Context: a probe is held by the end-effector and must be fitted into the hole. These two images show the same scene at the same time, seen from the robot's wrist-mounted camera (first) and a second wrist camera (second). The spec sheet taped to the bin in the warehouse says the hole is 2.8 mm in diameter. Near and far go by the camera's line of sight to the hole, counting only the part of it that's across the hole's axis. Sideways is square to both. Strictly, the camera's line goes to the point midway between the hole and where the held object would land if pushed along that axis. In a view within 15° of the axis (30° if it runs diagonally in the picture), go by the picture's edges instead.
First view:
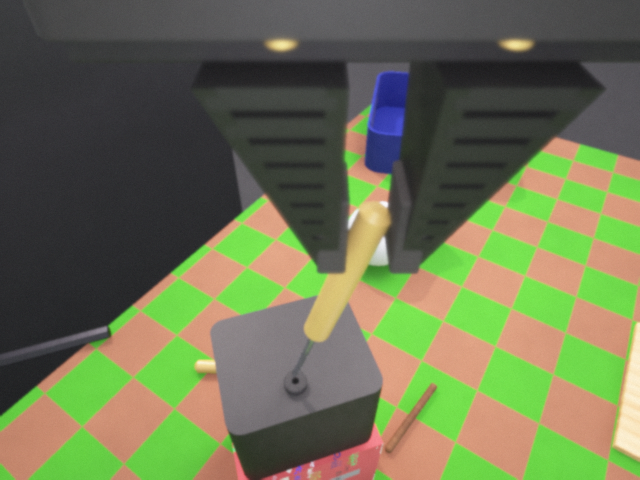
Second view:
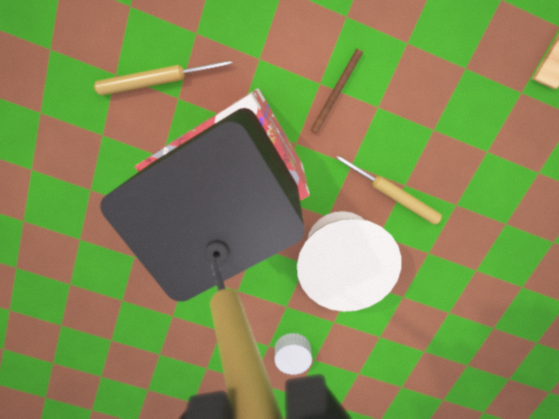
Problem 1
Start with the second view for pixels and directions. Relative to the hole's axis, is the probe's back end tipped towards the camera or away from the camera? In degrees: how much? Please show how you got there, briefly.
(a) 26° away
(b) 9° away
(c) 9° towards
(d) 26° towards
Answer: Leading end at [213, 258]
50 mm back along its center line: [236, 342]
If it were straight, that would be at [176, 360]
The difference has a component of 27.6 px towards the camera
At about 3.49 px/mm, that's 27.6 / 3.49 = 7.9 mm
Its back end leans asin(7.9 / 50) = 9° that way, so its leading end points away from the camera
=> c
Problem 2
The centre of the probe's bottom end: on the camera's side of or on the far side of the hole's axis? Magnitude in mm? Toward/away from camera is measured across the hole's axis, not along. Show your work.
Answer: The second view: leading end at [213, 258], hole at [216, 254]
The first view: leading end at [292, 377], hole at [295, 380]
Let g be the gap along the axis, d the offset away from the second view's camera, and s the offset to the right in the second view
s ≈ -0.6 mm
In the second view it looks 1.7 mm out along the axis: 0.48 g + 0.88 d = 1.7
In the first view it looks 1.3 mm out along the axis: 0.46 g - 0.68 d - 0.57 s = 1.3
Solving: g = 2.7 mm, d = 0.4 mm
=> far side, 0.4 mm
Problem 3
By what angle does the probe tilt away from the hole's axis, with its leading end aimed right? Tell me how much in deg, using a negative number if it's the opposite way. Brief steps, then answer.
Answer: Leading end at [213, 258]
50 mm back along its center line: [236, 342]
If it were straight, that would be at [176, 360]
The difference has a component of 50.4 px right
At about 4.33 px/mm, that's 50.4 / 4.33 = 11.6 mm
Its back end leans asin(11.6 / 50) = 13° that way, so its leading end points left
=> -13
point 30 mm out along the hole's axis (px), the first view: [291, 335]
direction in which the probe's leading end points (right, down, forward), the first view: [-0.28, 0.69, 0.67]
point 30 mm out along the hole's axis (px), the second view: [199, 302]
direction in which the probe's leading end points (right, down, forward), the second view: [-0.27, -0.27, 0.92]
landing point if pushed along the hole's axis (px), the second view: [214, 254]
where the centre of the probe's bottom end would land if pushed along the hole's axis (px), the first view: [293, 380]
